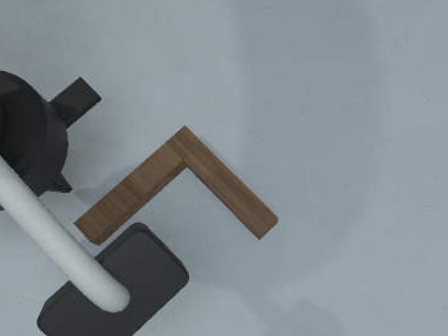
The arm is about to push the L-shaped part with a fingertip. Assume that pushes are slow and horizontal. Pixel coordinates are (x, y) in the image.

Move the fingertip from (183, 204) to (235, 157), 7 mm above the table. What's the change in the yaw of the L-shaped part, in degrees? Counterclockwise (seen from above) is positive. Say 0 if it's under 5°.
9
